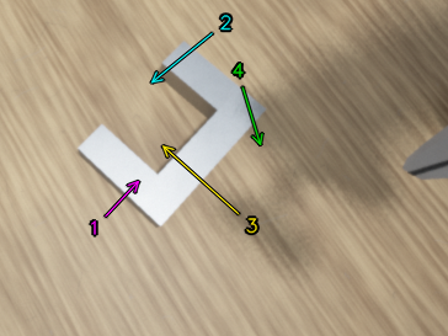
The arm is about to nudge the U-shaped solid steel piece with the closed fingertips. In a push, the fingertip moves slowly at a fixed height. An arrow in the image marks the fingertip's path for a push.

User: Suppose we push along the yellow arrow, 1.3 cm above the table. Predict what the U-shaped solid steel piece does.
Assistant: It slides, and turns clockwise by about 20° (seen from above).
